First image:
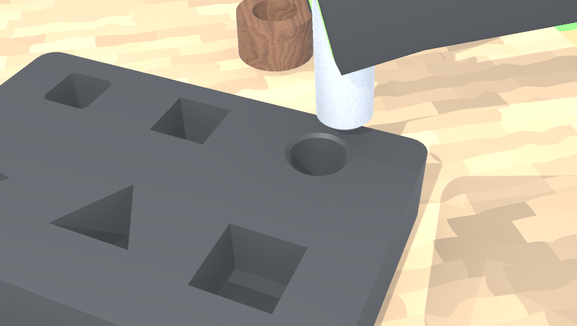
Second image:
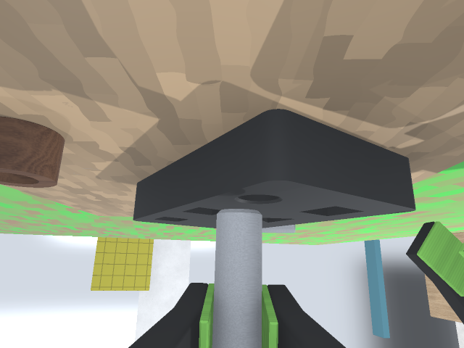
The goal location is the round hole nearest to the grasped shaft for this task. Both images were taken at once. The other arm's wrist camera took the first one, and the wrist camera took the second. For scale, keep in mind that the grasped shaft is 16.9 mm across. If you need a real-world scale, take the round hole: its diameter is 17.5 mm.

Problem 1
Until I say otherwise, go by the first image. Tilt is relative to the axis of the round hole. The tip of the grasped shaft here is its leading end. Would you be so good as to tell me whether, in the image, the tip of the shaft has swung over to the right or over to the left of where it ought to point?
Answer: It has swung 3° over to the right.
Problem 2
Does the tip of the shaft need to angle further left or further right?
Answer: Further left
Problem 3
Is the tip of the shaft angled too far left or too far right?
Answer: Too far right
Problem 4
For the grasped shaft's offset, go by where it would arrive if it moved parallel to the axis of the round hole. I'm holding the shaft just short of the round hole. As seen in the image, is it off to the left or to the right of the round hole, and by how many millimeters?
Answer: To the right, 7 mm
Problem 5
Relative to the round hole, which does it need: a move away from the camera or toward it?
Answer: toward
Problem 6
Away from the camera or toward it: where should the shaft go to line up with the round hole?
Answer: Toward it
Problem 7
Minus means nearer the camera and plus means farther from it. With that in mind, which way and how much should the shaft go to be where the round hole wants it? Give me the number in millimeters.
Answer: -10 mm
